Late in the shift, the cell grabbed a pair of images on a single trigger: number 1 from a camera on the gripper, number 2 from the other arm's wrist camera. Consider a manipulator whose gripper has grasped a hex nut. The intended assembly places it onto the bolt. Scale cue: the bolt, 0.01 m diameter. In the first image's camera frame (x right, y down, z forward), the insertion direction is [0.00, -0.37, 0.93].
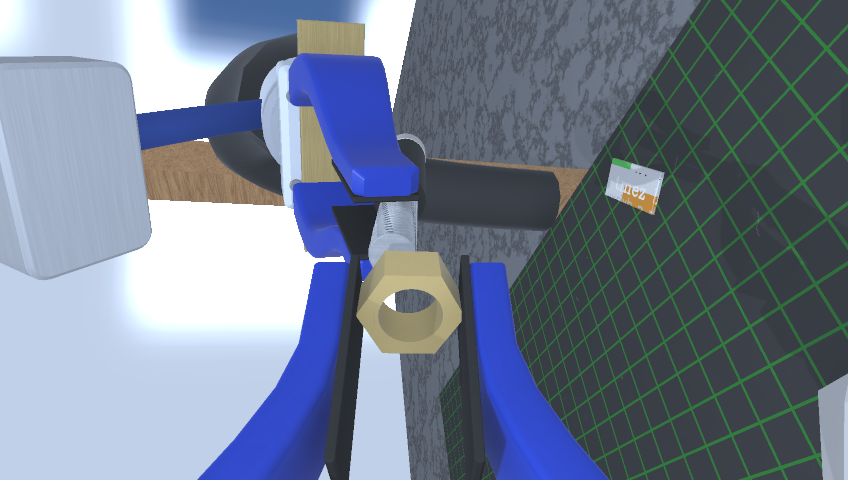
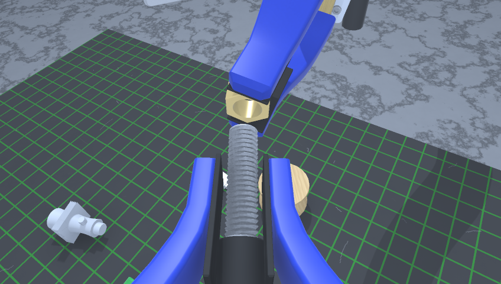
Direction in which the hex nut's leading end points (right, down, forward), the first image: [-0.06, -0.47, 0.88]
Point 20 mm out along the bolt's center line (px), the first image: (385, 303)
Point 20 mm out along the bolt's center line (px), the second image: (244, 84)
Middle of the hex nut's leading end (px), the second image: (247, 108)
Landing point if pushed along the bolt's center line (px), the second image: (247, 136)
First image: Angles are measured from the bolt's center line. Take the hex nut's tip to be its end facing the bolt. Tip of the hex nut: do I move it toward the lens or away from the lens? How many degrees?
Away from the lens, 6°
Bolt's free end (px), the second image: (243, 130)
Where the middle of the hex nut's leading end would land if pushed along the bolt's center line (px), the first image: (410, 262)
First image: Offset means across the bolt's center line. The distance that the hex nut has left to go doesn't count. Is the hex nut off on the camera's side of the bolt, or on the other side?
the other side
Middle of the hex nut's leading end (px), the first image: (409, 288)
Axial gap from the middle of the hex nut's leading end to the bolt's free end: 12 mm
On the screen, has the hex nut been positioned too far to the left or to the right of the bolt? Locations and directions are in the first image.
It has been positioned too far to the right.
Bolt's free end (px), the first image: (392, 255)
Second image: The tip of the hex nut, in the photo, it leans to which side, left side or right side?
left
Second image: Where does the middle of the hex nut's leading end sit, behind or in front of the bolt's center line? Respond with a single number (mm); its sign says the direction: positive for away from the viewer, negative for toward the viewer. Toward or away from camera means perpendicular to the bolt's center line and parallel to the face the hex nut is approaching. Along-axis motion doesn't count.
4
